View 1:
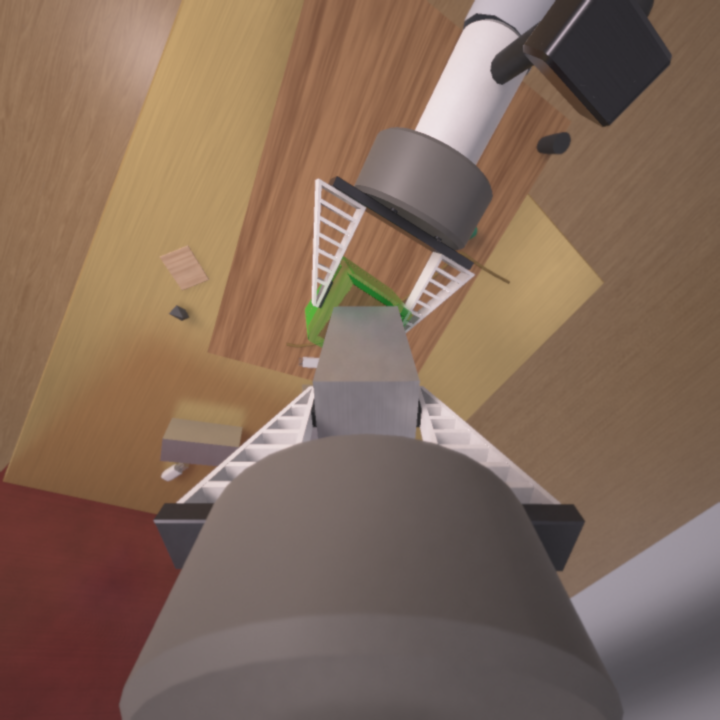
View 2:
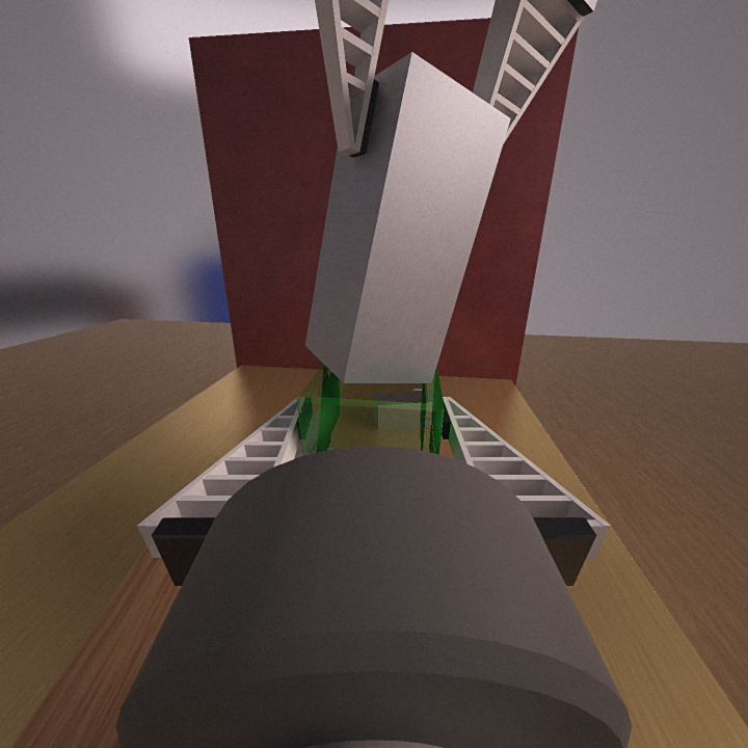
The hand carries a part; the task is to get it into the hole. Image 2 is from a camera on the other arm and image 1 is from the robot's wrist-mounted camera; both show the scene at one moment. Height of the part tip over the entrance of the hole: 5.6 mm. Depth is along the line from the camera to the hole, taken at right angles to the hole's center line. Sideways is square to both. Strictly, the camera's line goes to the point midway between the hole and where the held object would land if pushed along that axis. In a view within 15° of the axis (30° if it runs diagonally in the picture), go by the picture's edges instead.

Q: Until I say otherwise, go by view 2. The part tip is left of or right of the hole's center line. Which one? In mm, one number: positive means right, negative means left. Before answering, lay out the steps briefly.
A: Tip at [366, 363], hole at [376, 378]
Gap along the axis ≈ 5.6 mm
Pushed straight in, it lands at [366, 376]
Its miss has a component of 10.0 px left
Scale that way ≈ 2.33 px/mm
Offset = 10.0 / 2.33 = 4.3 mm
Answer: -4.3
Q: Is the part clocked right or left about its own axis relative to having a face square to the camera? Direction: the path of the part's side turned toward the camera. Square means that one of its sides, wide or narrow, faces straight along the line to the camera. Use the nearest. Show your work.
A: Across its tip, its midline runs from [322, 362] to [404, 365]
Square to the camera, that would run from [319, 353] to [412, 374]
So it's rolled about 33° right
Answer: Right
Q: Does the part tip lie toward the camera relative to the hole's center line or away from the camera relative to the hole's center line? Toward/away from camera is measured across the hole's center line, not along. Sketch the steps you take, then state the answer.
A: View 2: tip at [366, 363], hole at [376, 378]
View 1: tip at [365, 335], hole at [360, 326]
Let g be the gap along the axis, d the offset away from view 2's camera, and s the offset to the right in view 2
s ≈ -4.3 mm
In view 2 it looks 6.2 mm out along the axis: 0.93 g + 0.37 d + 0.01 s = 6.2
In view 1 it looks 0.4 mm across the axis (right is positive): -0.78 d - 0.63 s = 0.4
Solving: g = 5.5 mm, d = 3.0 mm
Answer: Away
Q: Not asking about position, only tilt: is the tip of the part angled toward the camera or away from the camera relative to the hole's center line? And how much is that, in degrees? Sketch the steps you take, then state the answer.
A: If it were straight, the part would be seen about 71° from end-on
It's seen about 73° from end-on
Its rear end leans 73 - 71 = 2° away from the camera, so its tip points toward the camera
Answer: Toward, 2°
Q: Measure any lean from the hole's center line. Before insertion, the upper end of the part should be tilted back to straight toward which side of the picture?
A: Left
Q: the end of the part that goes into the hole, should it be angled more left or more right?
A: right
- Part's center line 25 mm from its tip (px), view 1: [365, 352]
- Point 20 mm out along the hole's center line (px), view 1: [366, 339]
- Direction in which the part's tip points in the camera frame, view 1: [0.01, -0.45, 0.89]
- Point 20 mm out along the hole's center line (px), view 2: [376, 332]
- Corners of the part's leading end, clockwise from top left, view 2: [305, 345], [381, 350], [431, 383], [343, 383]
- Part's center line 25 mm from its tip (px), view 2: [379, 306]
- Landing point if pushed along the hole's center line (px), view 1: [364, 332]
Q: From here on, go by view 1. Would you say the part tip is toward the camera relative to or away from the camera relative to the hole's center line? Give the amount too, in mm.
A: Away, 5.2 mm
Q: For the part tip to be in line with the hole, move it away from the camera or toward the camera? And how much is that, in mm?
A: Toward, 5.2 mm
